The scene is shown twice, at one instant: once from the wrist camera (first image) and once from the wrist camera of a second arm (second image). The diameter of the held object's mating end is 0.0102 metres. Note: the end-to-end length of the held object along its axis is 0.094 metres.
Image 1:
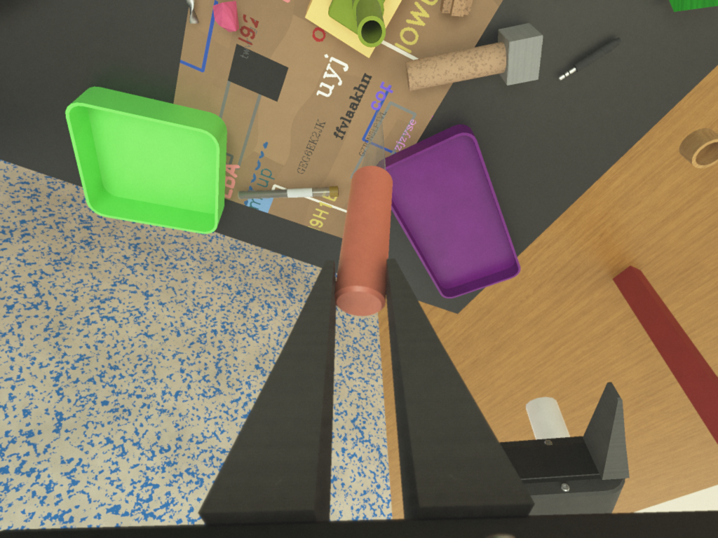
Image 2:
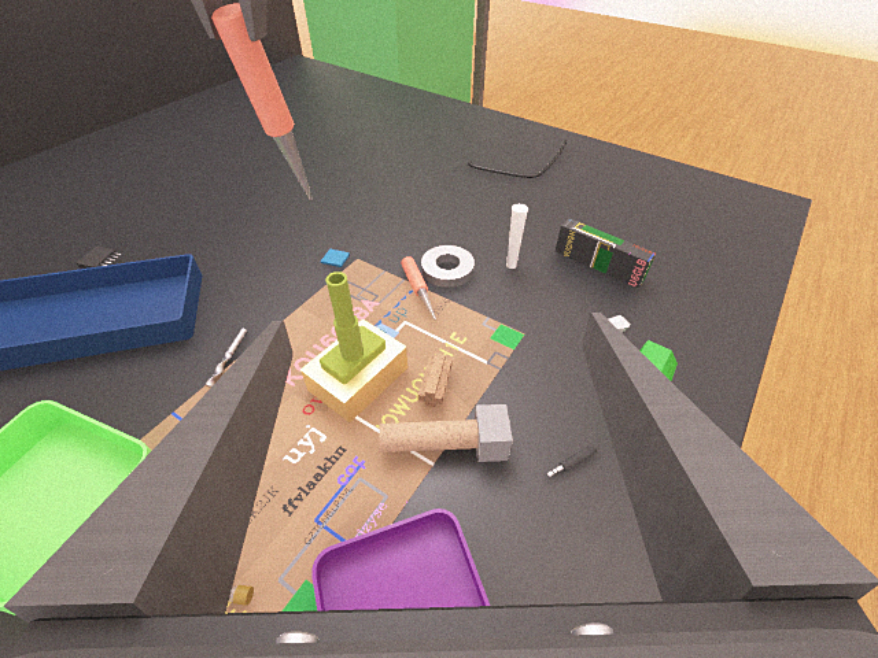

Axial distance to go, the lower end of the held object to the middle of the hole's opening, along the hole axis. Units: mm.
70.4 mm

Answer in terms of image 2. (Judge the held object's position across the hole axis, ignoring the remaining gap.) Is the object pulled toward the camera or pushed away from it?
pulled

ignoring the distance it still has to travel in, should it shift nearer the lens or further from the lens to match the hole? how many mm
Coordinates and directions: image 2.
further from the lens, 10.6 mm

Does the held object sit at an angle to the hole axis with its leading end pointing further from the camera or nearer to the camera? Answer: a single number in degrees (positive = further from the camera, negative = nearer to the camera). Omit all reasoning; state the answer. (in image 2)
4

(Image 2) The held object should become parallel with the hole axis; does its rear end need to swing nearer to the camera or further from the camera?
further

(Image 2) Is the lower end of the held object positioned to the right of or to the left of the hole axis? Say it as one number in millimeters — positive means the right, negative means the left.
-4.5

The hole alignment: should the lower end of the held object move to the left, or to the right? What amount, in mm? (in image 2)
4.5 mm right

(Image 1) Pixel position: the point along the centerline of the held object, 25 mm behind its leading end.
(375, 150)

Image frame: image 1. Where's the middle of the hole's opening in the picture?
(371, 32)

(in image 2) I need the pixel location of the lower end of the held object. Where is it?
(310, 198)

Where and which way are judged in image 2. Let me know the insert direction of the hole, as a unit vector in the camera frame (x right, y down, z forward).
[0.00, 0.67, 0.74]

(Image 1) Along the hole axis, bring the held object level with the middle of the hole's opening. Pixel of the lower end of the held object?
(371, 56)

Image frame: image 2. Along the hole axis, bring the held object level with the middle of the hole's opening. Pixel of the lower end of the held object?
(332, 290)

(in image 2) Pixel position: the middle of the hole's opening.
(336, 278)

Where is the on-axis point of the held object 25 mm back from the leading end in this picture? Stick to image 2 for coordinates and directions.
(294, 160)

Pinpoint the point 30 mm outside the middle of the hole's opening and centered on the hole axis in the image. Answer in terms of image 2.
(328, 243)

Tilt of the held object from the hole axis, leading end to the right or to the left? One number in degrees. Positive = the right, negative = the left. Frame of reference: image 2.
9

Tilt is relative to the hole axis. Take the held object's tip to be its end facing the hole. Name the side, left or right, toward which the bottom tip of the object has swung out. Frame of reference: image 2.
right

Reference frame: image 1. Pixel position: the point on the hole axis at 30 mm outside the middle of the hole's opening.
(374, 51)

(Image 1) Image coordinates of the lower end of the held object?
(379, 113)
